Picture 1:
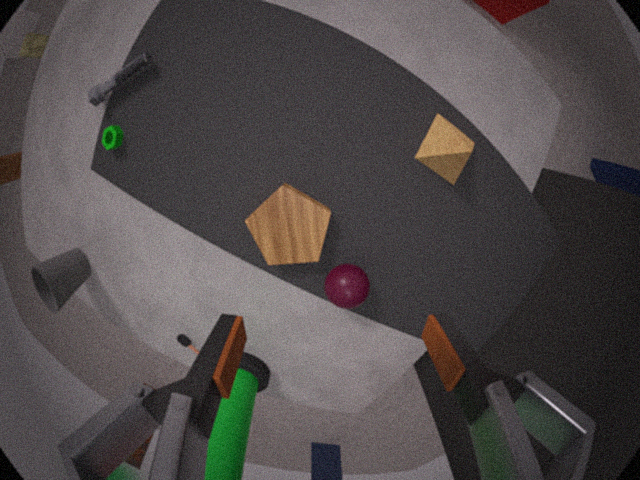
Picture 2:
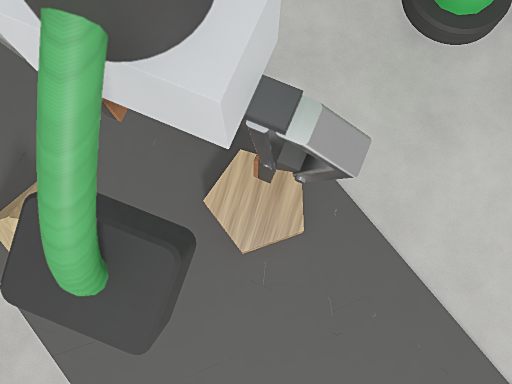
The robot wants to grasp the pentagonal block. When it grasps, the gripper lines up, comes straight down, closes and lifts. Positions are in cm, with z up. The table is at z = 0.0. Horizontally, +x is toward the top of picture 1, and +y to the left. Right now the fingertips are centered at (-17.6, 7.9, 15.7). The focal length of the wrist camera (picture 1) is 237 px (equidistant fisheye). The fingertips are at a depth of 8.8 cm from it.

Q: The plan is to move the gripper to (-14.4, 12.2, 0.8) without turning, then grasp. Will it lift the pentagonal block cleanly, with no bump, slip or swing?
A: No.

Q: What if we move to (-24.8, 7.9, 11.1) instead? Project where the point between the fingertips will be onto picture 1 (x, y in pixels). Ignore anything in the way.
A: (328, 358)

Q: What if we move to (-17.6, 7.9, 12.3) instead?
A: (332, 285)

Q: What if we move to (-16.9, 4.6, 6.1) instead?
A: (371, 231)

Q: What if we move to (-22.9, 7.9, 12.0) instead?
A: (330, 350)

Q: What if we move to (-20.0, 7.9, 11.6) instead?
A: (331, 312)

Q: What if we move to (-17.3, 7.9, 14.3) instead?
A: (336, 303)

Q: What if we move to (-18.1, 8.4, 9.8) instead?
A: (321, 270)

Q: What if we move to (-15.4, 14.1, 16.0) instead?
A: (173, 284)
